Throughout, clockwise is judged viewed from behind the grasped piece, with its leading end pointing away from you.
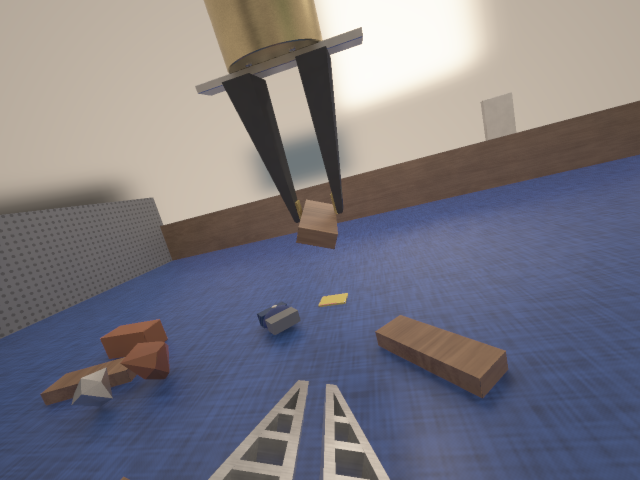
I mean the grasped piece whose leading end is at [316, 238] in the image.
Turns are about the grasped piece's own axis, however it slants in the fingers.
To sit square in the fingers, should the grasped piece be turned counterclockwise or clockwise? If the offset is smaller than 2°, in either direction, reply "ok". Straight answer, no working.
Clockwise
